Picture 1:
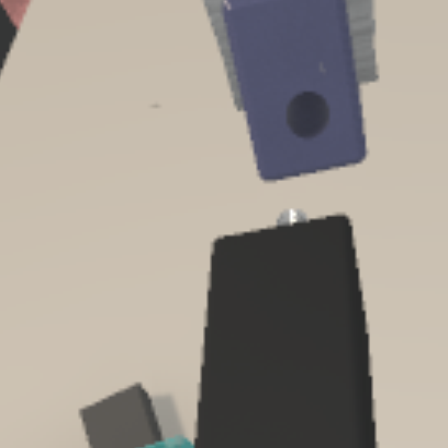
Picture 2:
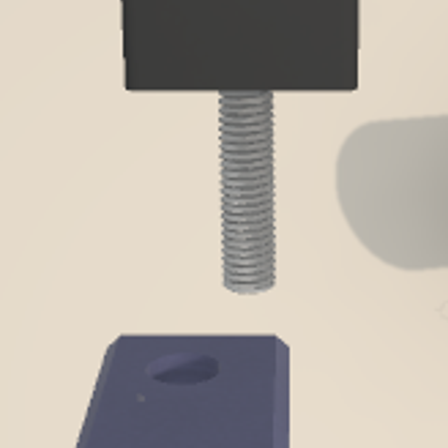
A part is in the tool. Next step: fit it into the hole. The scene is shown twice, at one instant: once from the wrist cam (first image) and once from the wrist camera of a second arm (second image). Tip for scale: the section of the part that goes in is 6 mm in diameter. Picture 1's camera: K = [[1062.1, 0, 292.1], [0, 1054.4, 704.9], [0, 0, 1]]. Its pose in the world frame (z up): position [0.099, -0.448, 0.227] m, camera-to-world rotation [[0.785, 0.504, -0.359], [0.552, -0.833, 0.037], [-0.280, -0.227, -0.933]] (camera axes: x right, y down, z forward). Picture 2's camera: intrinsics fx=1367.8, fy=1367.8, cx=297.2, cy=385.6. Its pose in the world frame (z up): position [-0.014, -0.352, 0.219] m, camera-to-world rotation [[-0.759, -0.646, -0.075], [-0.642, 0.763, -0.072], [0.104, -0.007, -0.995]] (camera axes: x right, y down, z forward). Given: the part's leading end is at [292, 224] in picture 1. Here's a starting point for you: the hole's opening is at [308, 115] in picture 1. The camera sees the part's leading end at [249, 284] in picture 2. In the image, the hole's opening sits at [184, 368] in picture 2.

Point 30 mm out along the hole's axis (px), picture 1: [309, 194]
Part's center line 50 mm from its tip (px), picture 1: [292, 379]
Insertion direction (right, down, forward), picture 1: [0.00, -0.76, 0.65]
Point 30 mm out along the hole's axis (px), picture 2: [172, 67]
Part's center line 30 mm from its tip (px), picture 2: [244, 6]
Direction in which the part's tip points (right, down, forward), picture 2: [0.00, 0.91, 0.42]
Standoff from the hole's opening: 2.6 mm
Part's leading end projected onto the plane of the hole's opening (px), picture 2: [249, 306]
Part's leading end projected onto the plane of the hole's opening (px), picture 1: [292, 217]
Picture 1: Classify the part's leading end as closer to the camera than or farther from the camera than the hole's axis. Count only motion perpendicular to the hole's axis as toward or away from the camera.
Farther
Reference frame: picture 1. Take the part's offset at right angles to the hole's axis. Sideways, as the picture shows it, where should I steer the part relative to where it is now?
Further right
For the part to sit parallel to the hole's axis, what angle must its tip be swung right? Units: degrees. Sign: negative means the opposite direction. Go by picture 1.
0
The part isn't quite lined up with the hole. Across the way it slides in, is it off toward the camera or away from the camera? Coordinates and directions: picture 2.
away
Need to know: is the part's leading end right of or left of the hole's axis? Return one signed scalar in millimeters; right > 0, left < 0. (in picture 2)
7.1
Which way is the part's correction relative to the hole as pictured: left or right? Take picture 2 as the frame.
Left
